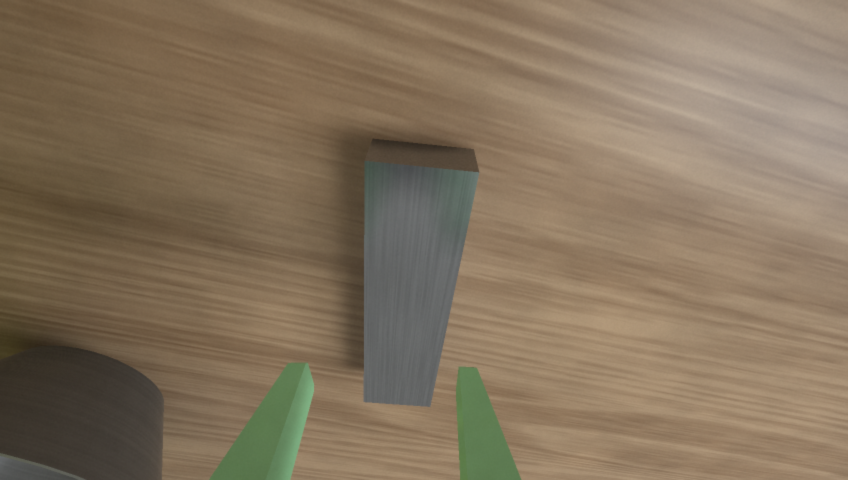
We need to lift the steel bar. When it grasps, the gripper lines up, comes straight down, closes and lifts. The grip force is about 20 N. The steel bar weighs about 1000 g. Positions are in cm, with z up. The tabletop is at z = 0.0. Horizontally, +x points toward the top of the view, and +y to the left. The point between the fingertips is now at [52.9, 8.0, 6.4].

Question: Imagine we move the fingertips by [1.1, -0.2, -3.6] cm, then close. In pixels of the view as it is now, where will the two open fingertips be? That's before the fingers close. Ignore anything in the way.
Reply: [333, 280] and [457, 283]

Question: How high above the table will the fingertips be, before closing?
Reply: 2.8 cm

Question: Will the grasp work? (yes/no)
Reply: no

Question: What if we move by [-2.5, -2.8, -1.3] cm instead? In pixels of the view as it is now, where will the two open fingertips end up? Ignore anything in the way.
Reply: [396, 382] and [519, 385]

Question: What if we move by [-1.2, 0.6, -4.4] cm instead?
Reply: [329, 305] and [438, 308]

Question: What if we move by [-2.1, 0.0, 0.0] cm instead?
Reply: [321, 406] and [454, 409]

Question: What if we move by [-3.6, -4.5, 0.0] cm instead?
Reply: [438, 428] and [564, 431]

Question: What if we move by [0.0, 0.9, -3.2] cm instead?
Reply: [310, 306] and [431, 309]

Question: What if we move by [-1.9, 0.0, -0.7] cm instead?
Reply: [324, 386] and [453, 389]

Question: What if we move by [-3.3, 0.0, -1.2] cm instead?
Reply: [332, 394] and [451, 397]
